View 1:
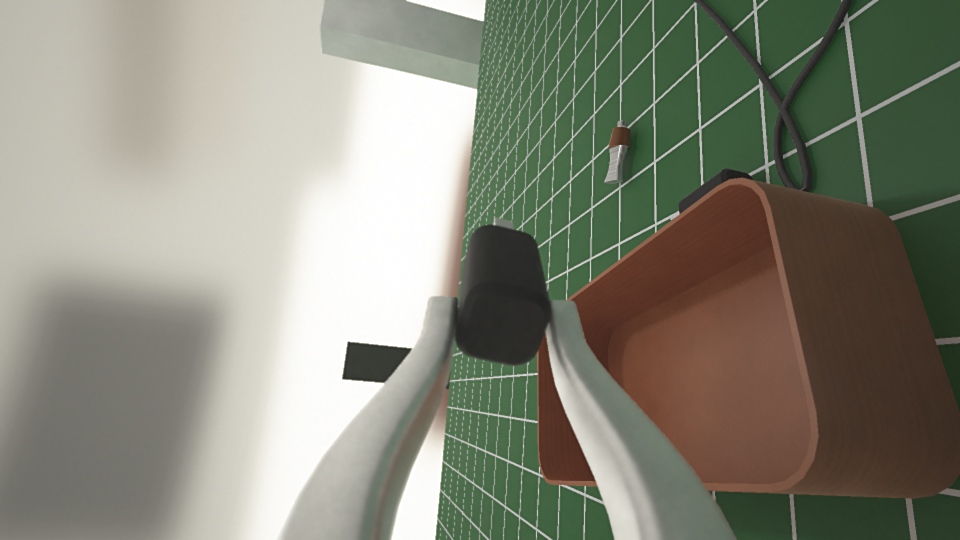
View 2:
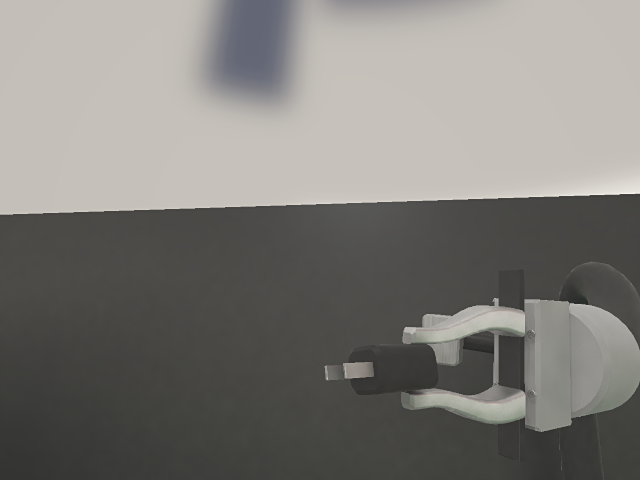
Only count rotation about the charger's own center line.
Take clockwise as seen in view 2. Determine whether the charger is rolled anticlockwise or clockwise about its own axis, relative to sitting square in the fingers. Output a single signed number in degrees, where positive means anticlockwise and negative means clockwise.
13

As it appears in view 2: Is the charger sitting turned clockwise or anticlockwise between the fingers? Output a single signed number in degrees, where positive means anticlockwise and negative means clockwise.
13

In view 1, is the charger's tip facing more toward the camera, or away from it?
away
